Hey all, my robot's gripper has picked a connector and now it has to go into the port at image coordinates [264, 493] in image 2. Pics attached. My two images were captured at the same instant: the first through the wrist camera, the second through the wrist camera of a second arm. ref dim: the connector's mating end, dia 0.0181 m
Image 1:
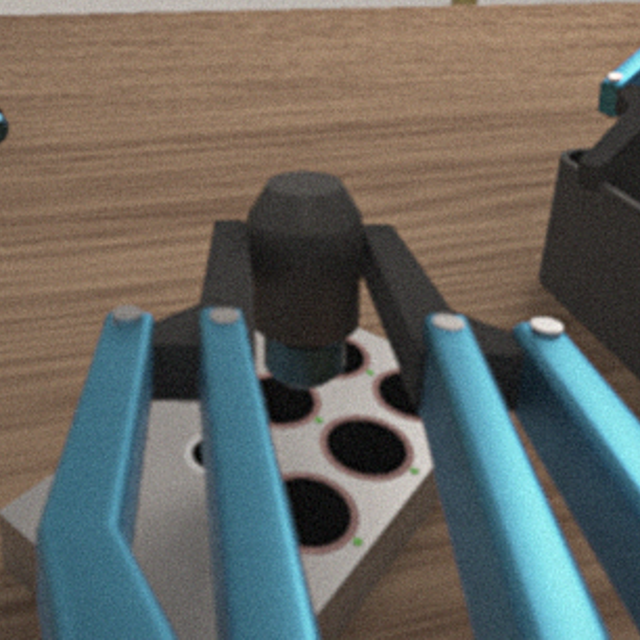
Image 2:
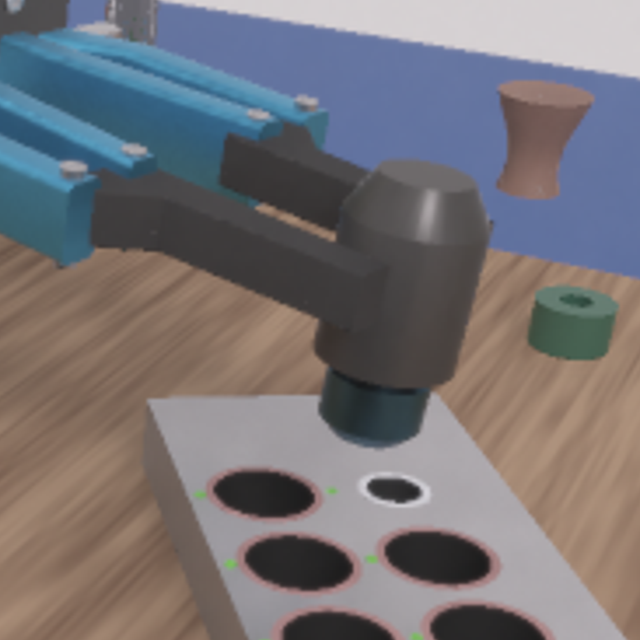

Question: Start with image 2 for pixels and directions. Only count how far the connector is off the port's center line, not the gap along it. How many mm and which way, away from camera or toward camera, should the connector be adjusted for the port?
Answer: 10.5 mm away from the camera.
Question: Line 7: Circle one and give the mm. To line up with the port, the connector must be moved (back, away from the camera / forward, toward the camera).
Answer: Back, away from the camera, 10.5 mm
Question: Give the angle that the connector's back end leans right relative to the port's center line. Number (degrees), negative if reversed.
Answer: 4.3
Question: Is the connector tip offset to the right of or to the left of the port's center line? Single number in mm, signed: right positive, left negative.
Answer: 16.6
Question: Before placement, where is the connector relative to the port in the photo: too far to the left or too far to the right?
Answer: It's too far to the right.
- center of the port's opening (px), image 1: (306, 510)
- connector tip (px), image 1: (303, 372)
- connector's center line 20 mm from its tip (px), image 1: (304, 292)
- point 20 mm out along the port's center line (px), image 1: (312, 432)
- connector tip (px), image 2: (366, 431)
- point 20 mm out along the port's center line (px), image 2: (275, 395)
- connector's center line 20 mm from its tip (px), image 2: (391, 324)
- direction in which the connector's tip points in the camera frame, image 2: [-0.13, 0.84, 0.53]
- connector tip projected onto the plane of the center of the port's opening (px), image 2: (350, 531)
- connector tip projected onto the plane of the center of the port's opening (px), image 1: (298, 444)
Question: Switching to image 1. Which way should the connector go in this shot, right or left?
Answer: It should go right.
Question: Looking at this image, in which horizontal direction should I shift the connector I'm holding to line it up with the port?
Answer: To the right.
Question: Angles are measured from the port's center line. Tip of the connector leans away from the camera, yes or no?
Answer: No
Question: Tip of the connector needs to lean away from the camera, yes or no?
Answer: Yes
